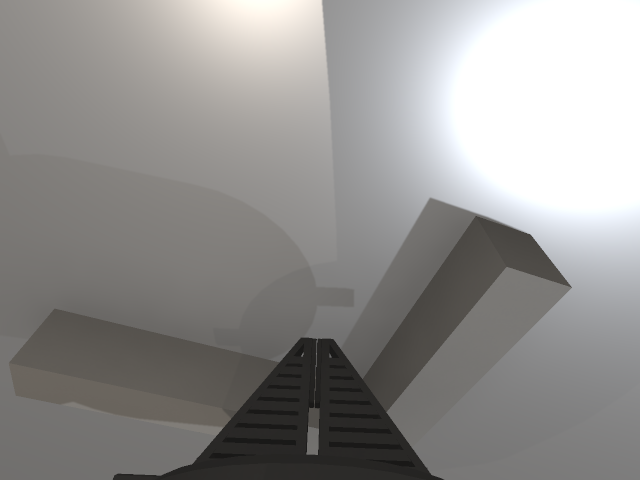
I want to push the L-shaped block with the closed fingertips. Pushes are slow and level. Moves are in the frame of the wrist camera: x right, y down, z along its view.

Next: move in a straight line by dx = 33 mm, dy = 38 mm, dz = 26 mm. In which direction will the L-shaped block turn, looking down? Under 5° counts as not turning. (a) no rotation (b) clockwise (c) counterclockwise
b
